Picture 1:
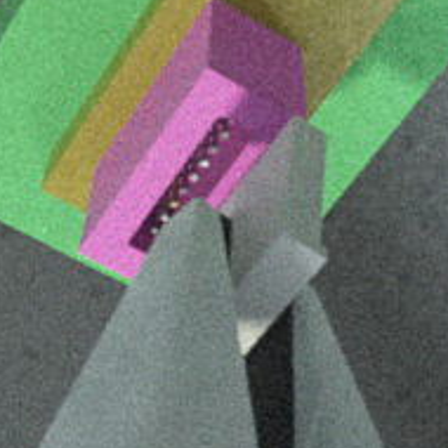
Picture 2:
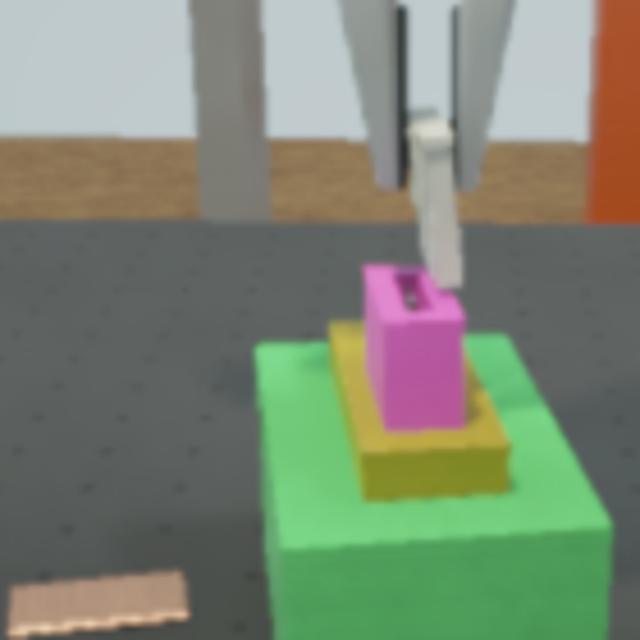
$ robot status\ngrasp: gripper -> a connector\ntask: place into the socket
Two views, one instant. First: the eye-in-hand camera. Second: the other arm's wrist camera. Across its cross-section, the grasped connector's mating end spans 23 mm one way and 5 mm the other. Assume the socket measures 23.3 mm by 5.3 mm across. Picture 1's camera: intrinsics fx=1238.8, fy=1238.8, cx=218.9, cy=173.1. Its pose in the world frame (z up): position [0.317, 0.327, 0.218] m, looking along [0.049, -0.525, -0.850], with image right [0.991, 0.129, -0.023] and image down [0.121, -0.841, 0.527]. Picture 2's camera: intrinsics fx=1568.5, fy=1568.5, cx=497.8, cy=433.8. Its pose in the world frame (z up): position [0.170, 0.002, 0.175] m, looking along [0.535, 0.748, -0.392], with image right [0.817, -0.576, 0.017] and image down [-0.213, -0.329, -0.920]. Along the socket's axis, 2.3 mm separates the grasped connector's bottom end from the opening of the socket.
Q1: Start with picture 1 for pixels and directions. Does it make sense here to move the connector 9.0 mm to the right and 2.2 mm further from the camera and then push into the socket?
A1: No. That move goes the wrong way. Swing the connector's tail end 4.9° to the right and 2.2° further from the camera, pivoting on its leading end. Shift the connector 9.0 mm to the left and 2.2 mm further from the camera. Then push it straight in.
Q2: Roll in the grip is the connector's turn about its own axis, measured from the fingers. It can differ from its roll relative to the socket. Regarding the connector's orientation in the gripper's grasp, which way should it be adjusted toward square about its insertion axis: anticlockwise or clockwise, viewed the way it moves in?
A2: Clockwise
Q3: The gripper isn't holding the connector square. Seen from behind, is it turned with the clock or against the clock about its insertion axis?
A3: It's turned against the clock.
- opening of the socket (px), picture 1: (188, 190)
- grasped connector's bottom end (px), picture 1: (259, 188)
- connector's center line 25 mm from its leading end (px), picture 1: (241, 303)
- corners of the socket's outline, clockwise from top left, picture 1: (219, 114), (255, 134), (160, 261), (125, 244)
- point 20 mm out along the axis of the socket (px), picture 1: (181, 284)
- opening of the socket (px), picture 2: (412, 292)
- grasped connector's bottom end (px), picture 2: (442, 269)
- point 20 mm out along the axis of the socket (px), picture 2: (411, 188)
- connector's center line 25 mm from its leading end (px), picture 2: (430, 141)
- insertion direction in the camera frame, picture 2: [-0.02, 0.92, 0.39]
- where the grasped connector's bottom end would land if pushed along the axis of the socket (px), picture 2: (442, 280)
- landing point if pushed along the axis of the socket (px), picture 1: (259, 179)
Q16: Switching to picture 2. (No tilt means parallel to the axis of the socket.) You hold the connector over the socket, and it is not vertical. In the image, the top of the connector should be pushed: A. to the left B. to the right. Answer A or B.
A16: B
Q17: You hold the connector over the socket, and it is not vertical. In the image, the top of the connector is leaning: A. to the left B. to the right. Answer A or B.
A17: A
